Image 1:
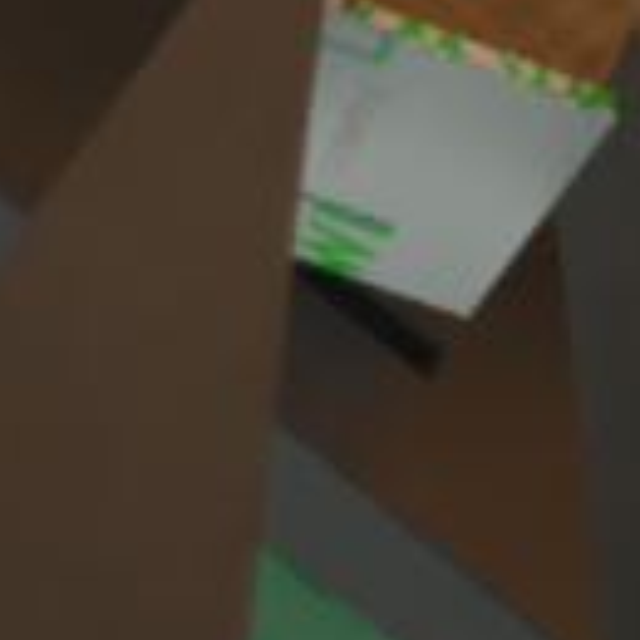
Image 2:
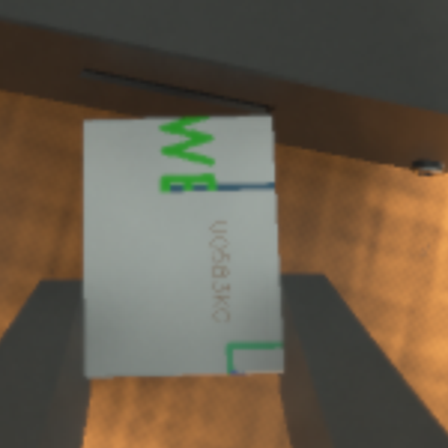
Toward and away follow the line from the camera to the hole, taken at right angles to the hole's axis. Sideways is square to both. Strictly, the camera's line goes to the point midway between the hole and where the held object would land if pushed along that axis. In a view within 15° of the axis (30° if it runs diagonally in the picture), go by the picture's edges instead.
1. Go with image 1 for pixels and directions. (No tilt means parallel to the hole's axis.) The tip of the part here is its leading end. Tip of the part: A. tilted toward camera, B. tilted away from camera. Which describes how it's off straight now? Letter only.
B
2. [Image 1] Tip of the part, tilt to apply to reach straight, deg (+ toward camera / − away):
3°
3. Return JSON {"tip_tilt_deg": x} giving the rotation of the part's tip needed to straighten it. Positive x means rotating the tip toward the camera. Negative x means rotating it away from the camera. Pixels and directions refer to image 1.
{"tip_tilt_deg": 3}
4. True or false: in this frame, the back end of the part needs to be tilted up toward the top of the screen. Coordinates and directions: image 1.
False
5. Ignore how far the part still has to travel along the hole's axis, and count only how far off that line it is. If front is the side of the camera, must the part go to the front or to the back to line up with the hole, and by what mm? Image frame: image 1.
To the back, 1 mm.
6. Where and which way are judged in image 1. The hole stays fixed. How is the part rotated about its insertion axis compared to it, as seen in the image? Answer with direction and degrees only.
counterclockwise 16 degrees
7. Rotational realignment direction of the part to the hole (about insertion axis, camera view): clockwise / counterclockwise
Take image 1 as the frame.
clockwise
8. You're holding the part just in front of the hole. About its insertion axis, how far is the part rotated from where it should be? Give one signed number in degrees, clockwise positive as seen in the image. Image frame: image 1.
-16°
